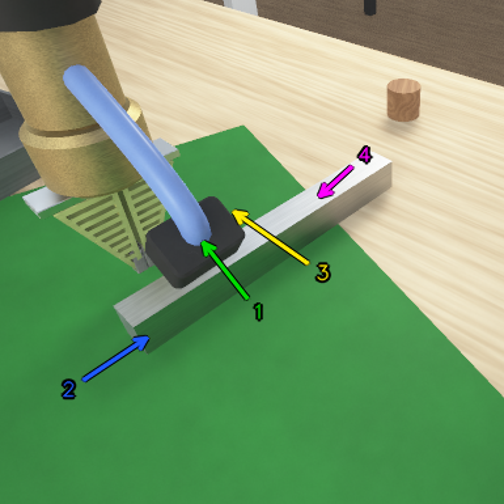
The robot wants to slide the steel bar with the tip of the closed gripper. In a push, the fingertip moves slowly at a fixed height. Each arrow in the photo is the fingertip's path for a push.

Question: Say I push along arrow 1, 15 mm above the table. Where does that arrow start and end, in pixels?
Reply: From (247, 297) to (203, 243)

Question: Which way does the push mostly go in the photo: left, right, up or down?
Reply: up

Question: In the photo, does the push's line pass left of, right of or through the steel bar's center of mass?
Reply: Left of it

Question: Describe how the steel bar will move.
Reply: It slides, and turns clockwise by about 25° (seen from above).
